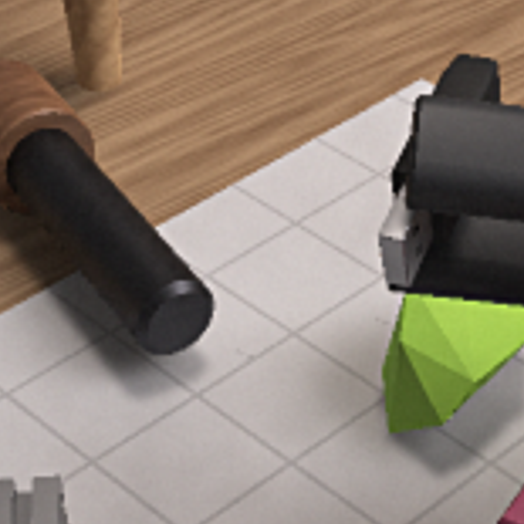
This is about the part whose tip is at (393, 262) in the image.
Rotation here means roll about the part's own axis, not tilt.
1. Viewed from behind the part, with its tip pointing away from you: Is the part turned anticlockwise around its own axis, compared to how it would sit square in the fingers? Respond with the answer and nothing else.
no
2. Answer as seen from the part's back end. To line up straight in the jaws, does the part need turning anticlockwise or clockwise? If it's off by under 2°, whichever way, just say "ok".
anticlockwise
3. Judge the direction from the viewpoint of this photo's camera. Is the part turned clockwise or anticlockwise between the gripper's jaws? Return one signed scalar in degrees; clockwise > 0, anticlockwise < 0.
-15
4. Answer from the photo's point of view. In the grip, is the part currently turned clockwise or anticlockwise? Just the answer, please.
anticlockwise
